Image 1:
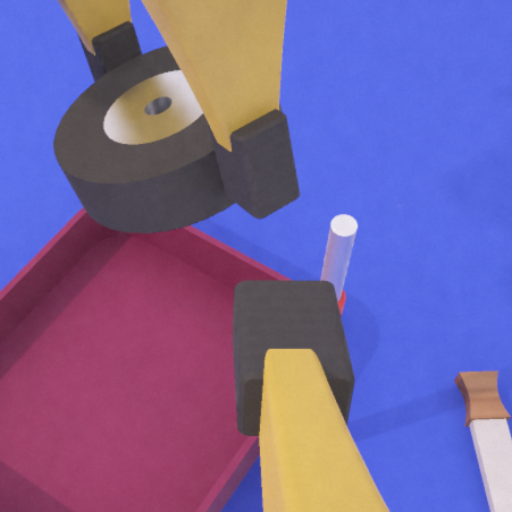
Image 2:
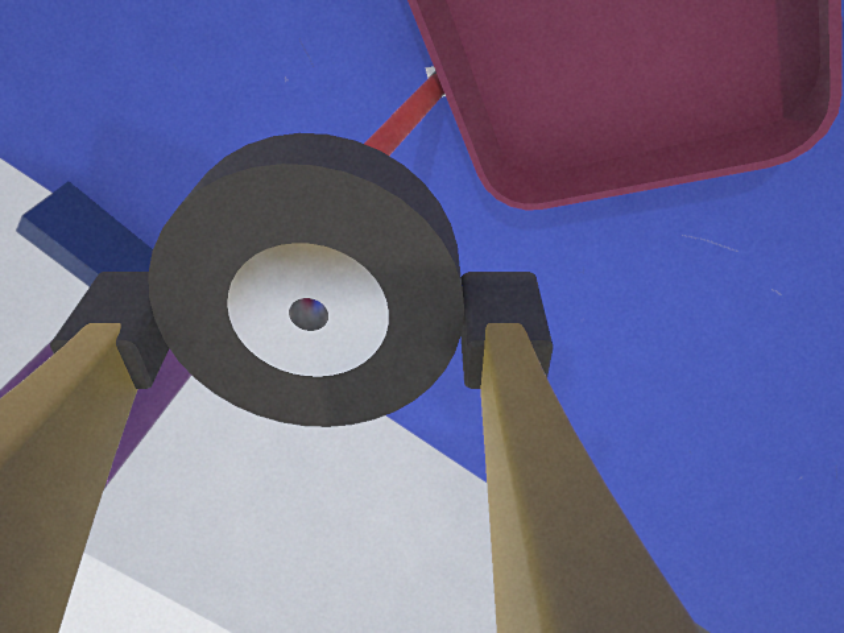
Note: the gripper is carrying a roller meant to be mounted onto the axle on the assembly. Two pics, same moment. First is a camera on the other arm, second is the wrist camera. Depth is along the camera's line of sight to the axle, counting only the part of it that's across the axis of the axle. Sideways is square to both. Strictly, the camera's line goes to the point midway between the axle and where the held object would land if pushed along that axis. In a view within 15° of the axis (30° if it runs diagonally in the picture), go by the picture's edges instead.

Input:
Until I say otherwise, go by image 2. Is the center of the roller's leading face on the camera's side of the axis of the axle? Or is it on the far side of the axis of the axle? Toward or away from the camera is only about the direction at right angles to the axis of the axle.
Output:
Camera's side

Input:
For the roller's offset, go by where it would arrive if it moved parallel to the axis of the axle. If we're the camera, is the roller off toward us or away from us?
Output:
toward us

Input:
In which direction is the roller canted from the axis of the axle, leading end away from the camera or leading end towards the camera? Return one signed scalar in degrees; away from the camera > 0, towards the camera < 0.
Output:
18

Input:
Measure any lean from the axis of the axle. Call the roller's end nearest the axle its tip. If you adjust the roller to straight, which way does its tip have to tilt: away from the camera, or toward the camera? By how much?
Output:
Toward the camera, 18 degrees

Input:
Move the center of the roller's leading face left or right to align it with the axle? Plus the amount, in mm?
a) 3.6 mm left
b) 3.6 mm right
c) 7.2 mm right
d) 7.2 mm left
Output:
d

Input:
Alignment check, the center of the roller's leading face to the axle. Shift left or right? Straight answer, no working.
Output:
Left

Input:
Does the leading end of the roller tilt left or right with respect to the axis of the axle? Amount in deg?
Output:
11° left

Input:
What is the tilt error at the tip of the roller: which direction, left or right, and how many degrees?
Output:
Left, 11°
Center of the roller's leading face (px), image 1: [181, 159]
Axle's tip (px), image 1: [344, 225]
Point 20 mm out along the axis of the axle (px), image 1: [358, 155]
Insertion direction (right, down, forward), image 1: [0.04, 0.46, 0.89]
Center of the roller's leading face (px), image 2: [321, 269]
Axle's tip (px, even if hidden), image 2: [231, 304]
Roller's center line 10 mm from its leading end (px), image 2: [311, 305]
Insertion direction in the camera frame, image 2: [0.34, -0.62, 0.71]
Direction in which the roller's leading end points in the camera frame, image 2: [0.00, -0.56, 0.83]
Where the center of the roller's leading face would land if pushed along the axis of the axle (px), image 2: [343, 242]
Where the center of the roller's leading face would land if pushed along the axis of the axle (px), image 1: [183, 184]

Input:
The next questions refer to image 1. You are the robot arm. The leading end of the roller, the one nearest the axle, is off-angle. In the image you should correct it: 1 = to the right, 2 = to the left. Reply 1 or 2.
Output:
2

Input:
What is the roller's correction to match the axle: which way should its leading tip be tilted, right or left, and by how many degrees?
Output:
Left, 17 degrees
